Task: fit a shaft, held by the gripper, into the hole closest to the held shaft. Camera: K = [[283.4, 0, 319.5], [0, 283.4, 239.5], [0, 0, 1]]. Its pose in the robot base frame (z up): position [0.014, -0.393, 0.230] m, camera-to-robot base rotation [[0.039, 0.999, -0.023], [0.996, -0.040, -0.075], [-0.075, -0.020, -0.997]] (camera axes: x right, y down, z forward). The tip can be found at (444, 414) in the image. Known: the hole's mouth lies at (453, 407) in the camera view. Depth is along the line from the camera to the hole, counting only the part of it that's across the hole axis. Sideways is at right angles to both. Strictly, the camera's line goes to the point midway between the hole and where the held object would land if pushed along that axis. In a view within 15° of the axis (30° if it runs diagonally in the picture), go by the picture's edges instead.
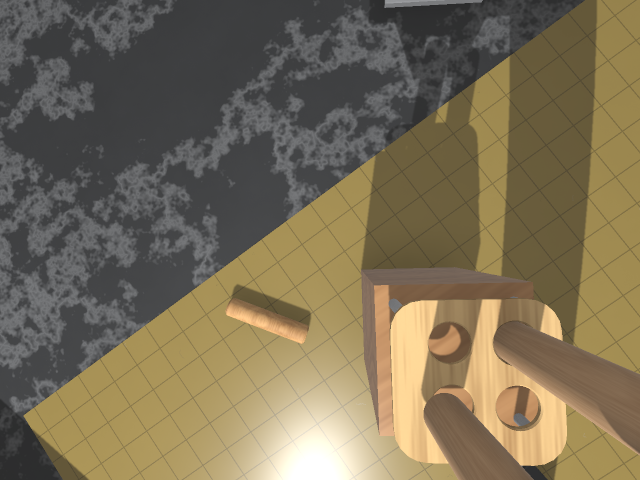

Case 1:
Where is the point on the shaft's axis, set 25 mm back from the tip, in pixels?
(481, 463)
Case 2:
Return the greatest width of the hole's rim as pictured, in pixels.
44 px
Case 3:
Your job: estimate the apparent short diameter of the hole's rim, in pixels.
42 px
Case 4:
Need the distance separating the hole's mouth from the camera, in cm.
14.1 cm
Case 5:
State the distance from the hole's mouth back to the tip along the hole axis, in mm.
5.6 mm
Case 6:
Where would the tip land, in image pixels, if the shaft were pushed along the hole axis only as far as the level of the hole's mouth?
(439, 406)
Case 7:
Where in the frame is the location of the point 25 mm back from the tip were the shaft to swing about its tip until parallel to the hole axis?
(476, 465)
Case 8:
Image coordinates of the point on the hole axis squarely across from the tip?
(459, 415)
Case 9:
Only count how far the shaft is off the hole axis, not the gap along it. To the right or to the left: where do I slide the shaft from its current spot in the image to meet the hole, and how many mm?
To the right, 4.3 mm
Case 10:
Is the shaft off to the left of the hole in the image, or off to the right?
It's off to the left.
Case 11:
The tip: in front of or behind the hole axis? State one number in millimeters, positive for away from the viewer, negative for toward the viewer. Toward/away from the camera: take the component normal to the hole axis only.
-2.9
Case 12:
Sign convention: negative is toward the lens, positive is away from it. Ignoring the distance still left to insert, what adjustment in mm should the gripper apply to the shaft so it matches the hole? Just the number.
2.9
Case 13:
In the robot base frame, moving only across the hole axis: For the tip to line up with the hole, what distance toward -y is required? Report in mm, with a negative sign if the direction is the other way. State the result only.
-5.2
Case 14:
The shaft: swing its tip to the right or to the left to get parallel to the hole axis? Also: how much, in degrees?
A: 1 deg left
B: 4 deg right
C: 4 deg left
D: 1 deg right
B
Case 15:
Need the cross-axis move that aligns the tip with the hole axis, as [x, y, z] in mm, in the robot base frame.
[0.3, 5.2, 0.0]
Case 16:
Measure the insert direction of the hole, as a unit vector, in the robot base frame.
[0.00, 0.00, -1.00]
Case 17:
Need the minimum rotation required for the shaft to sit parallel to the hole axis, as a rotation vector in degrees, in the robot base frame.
[3, 1, 0]
